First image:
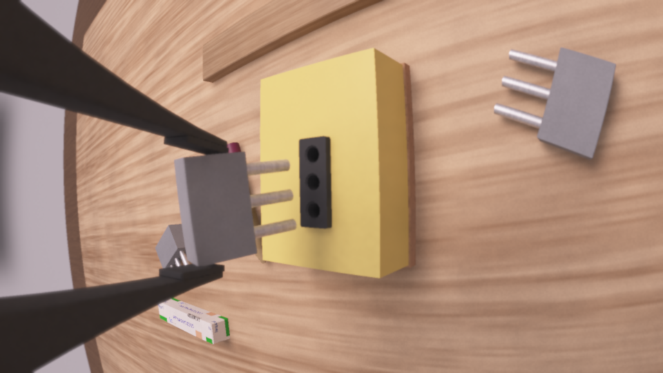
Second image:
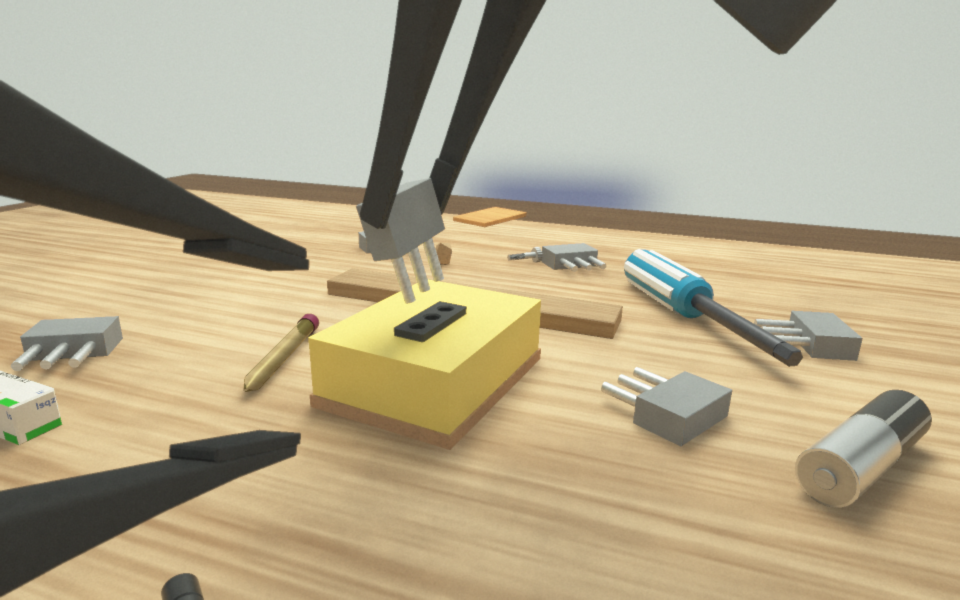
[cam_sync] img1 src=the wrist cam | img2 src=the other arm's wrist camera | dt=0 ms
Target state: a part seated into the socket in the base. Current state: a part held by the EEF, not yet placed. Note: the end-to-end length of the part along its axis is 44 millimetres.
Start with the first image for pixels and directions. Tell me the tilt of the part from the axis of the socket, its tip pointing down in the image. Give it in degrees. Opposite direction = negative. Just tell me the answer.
-6
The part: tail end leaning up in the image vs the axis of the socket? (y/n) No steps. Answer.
No
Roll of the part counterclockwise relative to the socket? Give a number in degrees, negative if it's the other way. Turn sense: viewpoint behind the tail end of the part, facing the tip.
0
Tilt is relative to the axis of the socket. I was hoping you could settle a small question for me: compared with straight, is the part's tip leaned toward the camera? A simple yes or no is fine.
Yes
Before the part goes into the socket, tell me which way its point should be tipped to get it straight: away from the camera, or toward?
Away
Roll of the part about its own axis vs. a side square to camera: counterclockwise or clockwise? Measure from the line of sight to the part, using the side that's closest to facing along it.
Clockwise
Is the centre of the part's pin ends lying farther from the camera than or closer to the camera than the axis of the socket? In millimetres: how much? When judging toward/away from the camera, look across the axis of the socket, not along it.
Farther, 0.3 mm
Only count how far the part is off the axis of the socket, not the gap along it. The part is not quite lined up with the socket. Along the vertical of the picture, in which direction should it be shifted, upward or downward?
Upward
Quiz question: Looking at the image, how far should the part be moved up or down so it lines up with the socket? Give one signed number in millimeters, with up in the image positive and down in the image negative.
+4.9 mm
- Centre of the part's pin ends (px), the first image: (290, 194)
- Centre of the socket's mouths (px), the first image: (312, 182)
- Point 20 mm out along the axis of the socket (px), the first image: (279, 182)
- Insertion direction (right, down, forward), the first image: [0.61, 0.00, 0.79]
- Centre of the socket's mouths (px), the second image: (431, 316)
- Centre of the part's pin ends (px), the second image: (425, 290)
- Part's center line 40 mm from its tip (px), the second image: (397, 200)
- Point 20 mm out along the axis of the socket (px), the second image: (431, 273)
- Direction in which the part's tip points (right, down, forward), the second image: [0.25, 0.91, 0.31]
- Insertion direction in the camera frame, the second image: [-0.02, 0.94, 0.34]
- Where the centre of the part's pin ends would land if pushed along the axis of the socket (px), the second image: (425, 320)
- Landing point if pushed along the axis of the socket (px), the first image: (312, 194)
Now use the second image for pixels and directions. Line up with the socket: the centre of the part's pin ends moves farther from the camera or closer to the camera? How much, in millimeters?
Farther, 4.1 mm
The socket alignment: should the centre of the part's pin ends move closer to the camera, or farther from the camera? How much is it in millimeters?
Farther, 4.1 mm
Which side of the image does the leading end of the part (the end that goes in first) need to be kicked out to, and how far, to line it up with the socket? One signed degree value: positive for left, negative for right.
16°
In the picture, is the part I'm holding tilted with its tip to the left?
No
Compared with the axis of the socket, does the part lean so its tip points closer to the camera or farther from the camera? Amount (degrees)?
Closer, 2°
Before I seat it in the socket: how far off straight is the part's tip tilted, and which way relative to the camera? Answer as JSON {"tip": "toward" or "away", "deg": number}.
{"tip": "toward", "deg": 2}
